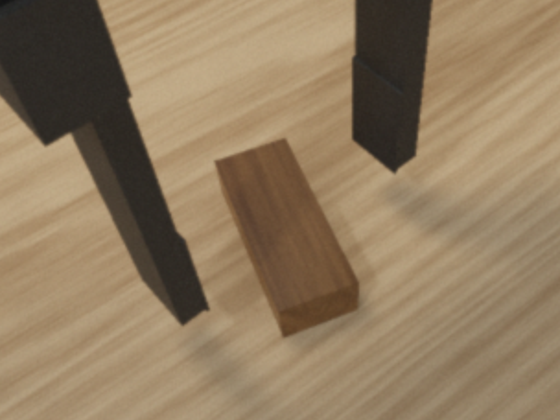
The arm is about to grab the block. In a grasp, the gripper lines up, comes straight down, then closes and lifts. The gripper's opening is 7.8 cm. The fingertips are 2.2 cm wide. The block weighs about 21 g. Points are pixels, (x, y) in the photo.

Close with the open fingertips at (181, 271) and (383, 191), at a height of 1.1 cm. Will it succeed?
Yes.
